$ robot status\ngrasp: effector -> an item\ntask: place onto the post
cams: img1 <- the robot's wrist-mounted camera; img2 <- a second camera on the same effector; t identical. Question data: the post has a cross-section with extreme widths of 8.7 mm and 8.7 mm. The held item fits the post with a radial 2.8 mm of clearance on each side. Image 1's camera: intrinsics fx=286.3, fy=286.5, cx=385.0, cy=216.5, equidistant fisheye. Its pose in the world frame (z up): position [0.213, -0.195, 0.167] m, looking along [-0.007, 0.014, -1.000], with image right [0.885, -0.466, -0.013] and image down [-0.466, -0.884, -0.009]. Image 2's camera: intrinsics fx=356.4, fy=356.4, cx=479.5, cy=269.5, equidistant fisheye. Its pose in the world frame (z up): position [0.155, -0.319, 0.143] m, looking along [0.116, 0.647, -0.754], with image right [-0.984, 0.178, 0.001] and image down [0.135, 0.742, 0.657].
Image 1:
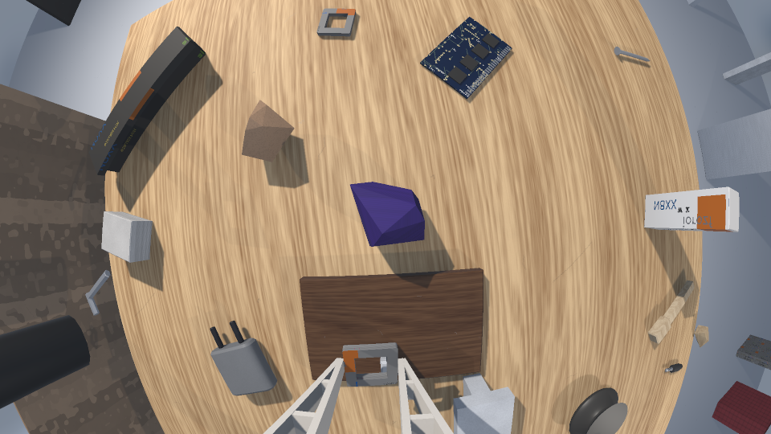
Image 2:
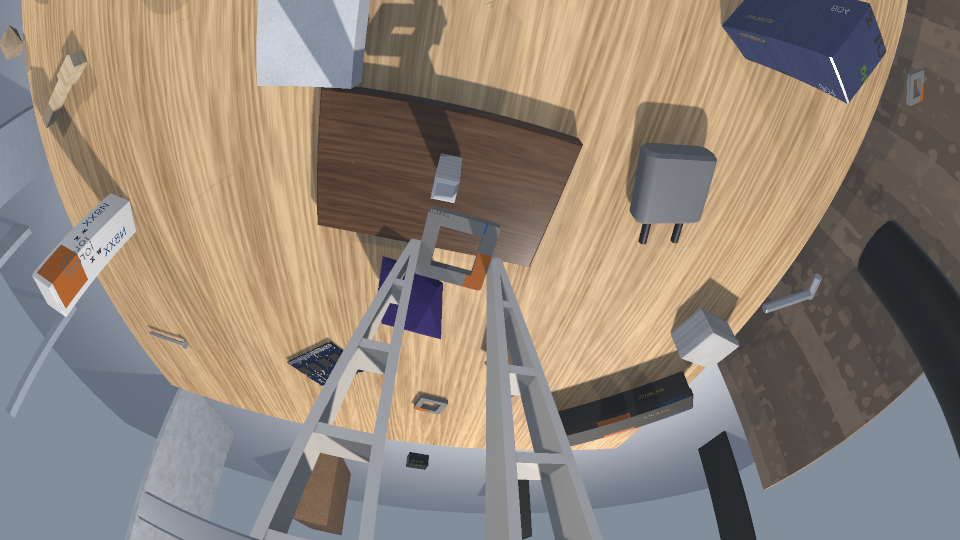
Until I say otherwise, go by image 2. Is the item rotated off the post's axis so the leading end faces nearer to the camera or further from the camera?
Further
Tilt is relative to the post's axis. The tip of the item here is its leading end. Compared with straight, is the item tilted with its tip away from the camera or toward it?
It's tilted with its tip away from the camera.
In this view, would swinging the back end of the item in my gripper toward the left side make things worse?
Yes
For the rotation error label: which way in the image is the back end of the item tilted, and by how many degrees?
Left, 3°
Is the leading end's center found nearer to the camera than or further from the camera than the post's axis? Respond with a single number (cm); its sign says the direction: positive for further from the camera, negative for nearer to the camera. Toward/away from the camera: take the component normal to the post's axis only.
1.3
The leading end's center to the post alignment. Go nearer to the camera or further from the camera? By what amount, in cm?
Nearer, 1.3 cm
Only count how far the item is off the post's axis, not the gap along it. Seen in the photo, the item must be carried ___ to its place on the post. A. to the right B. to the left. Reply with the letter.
B
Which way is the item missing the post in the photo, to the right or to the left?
It's missing it to the right.
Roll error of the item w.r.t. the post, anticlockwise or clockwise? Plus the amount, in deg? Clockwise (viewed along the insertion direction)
Clockwise, 2 degrees
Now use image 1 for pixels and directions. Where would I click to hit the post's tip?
(389, 369)
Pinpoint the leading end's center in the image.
(370, 362)
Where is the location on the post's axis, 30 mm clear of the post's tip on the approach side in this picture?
(389, 402)
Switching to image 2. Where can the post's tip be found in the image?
(444, 191)
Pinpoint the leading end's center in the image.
(456, 246)
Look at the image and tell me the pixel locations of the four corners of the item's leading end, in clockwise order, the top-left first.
(431, 205), (500, 224), (480, 285), (415, 268)
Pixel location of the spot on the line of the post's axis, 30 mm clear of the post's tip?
(436, 243)
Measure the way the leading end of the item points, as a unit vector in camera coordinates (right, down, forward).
[0.02, -0.42, 0.91]
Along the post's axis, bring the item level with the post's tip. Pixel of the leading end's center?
(458, 223)
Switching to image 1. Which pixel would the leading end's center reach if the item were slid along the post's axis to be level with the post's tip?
(372, 349)
